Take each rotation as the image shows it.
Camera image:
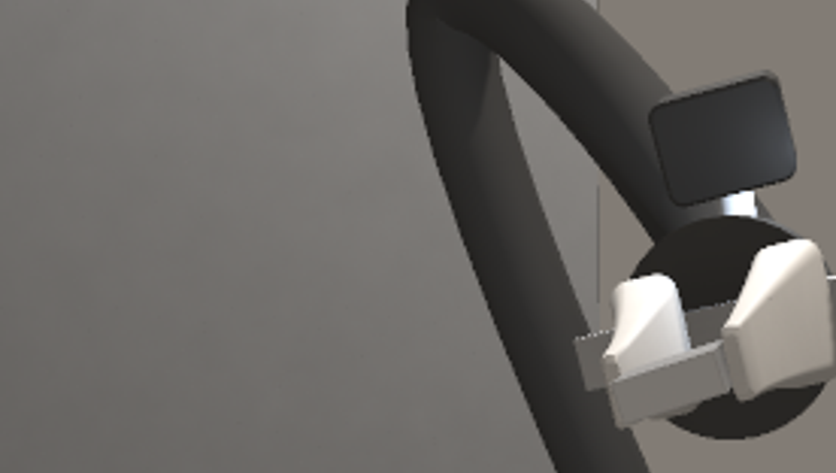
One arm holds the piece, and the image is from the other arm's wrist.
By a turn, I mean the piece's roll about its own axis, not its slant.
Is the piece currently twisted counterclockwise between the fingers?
yes
